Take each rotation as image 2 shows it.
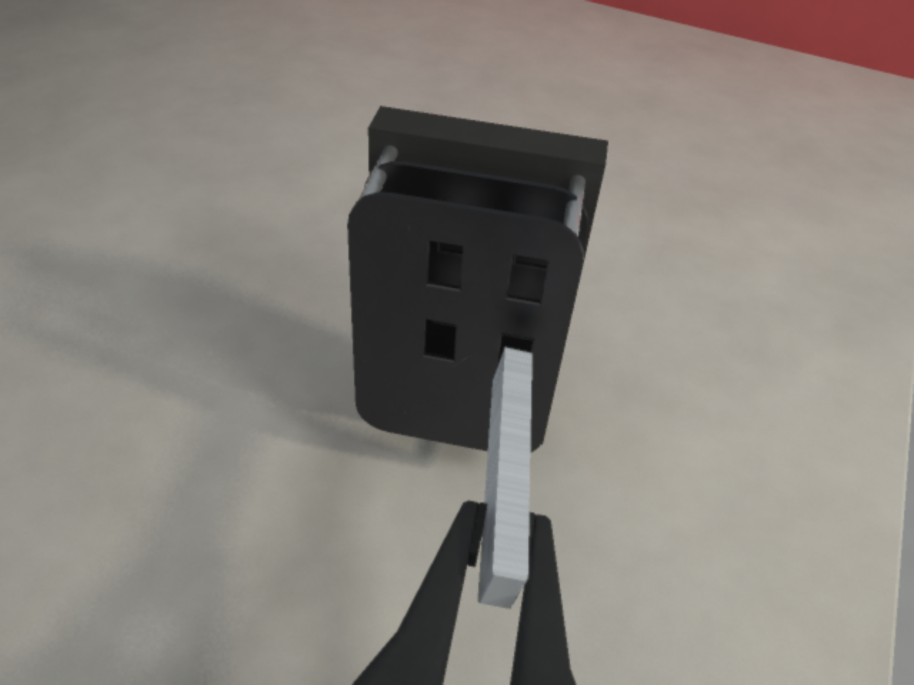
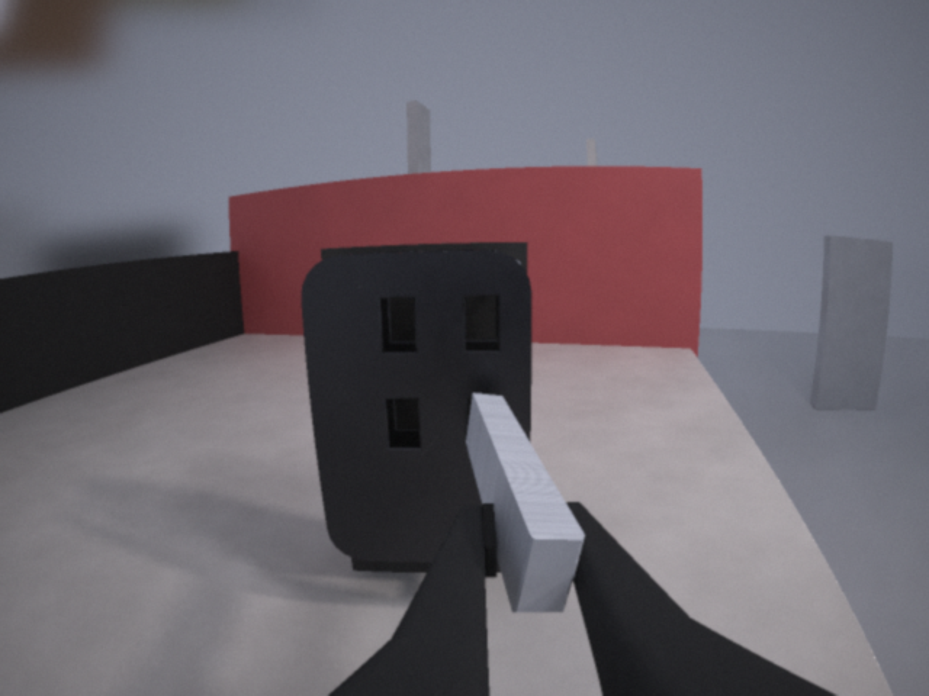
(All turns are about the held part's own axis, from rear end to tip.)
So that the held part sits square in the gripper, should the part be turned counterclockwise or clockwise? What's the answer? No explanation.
counterclockwise
